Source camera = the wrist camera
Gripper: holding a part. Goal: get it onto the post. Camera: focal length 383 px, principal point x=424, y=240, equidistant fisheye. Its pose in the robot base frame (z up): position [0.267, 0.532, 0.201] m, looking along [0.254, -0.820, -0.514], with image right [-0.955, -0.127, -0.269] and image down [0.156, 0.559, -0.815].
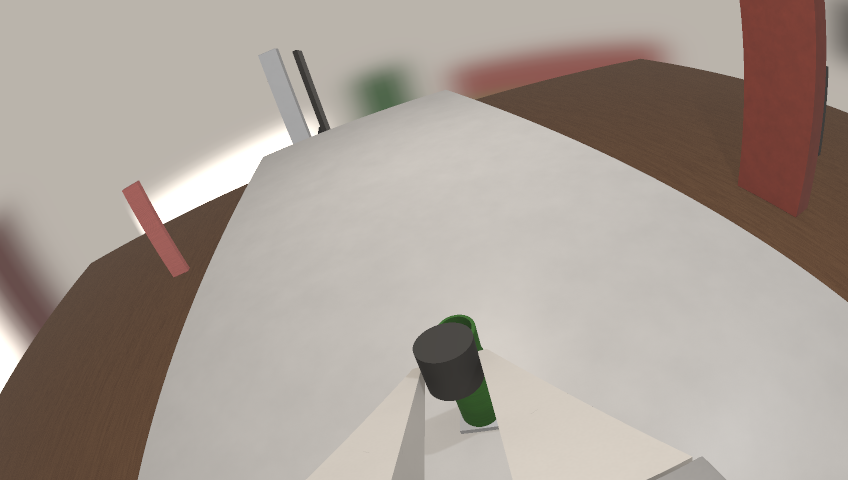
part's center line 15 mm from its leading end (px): x=447, y=357
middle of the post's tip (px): x=454, y=328
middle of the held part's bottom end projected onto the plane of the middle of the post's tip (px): x=457, y=383
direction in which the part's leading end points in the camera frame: [0.28, 0.88, 0.37]
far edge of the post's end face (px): x=450, y=316

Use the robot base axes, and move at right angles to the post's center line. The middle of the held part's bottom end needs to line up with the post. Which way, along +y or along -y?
-y

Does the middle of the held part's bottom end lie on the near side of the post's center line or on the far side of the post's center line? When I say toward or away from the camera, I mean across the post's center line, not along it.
near side

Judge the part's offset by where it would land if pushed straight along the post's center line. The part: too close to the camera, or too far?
Too close
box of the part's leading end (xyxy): [427, 360, 483, 401]

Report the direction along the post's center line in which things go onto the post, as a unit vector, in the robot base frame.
[0.00, 0.00, -1.00]
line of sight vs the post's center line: 45°
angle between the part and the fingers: 71°
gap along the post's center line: 3.3 mm

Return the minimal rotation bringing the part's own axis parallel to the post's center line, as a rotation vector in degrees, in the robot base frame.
[-9, -2, 0]

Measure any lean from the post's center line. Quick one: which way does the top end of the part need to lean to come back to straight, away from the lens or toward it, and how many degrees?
Toward the lens, 9°

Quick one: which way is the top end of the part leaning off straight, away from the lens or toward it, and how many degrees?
Away from the lens, 9°
